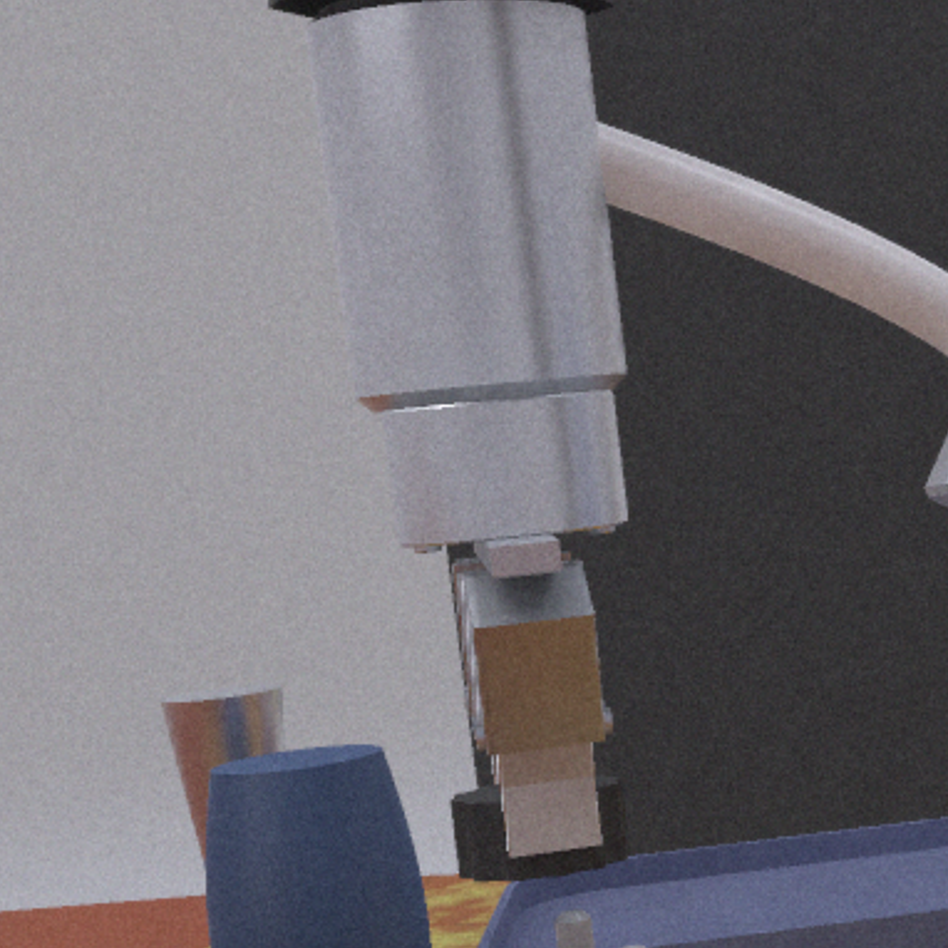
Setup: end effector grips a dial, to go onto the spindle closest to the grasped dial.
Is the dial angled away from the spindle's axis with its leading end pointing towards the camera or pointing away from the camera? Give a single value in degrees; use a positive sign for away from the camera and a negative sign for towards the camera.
-1

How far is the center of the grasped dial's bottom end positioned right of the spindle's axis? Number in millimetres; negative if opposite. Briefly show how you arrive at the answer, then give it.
Leading end at [545, 864], spindle at [571, 911]
Gap along the axis ≈ 7.3 mm
Pushed straight on, it lands at [550, 901]
Its miss has a component of 20.2 px left
Scale that way ≈ 5.34 px/mm
Offset = 20.2 / 5.34 = 3.8 mm
Final answer: -3.8
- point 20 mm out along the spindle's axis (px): [558, 808]
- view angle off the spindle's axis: 79 degrees
